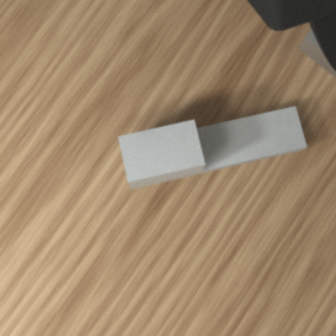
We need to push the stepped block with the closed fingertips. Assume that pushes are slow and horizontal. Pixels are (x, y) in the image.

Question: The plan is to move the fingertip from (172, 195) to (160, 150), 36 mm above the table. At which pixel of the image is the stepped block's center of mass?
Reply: (188, 150)

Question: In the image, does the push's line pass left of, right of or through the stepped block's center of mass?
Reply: Left of it

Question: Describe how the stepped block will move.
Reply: It slides, and turns clockwise by about 20° (seen from above).
